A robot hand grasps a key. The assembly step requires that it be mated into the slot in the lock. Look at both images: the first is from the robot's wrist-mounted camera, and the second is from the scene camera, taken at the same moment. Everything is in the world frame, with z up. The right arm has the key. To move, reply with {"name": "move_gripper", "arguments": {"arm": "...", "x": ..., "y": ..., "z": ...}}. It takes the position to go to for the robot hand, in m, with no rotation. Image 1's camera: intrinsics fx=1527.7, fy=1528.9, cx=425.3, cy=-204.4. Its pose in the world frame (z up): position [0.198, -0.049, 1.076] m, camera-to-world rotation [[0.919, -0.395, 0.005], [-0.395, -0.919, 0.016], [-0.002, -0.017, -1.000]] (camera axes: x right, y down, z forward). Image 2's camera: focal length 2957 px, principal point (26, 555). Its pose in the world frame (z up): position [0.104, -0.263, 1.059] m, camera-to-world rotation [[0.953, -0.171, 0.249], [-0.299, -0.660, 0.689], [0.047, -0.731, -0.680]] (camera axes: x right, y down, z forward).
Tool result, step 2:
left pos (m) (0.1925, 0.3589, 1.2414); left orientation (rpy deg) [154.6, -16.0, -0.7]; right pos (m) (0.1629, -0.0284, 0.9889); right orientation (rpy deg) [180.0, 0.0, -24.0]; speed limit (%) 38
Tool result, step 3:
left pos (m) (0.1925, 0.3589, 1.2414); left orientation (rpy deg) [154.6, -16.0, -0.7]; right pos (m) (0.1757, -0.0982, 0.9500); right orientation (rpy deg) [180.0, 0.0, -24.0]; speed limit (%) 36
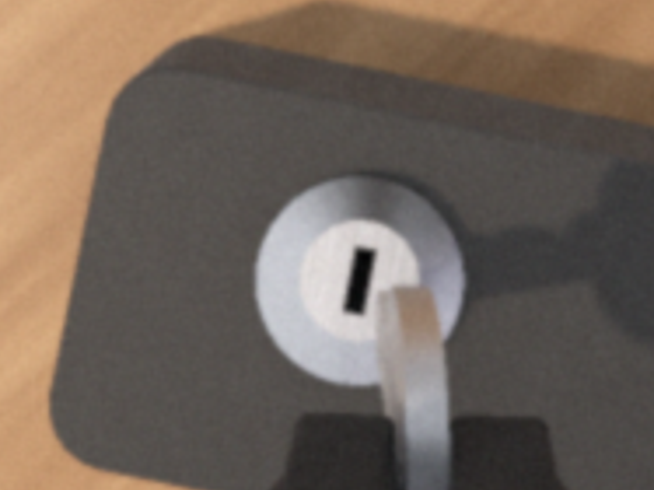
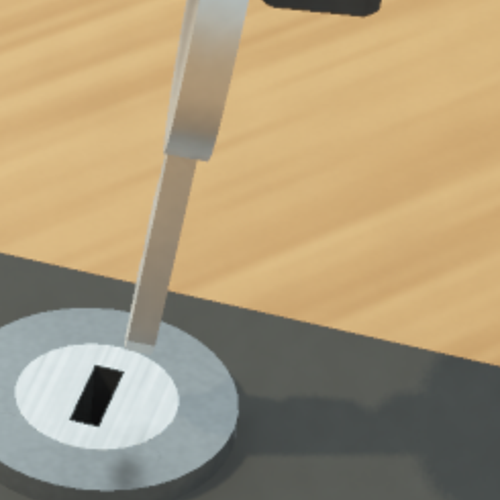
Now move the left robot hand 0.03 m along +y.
{"name": "move_gripper", "arguments": {"arm": "left", "x": 0.1925, "y": 0.3889, "z": 1.2414}}

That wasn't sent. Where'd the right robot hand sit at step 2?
(0.1629, -0.0284, 0.9889)

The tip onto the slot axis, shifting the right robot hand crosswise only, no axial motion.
{"name": "move_gripper", "arguments": {"arm": "right", "x": 0.1734, "y": -0.0961, "z": 0.9500}}
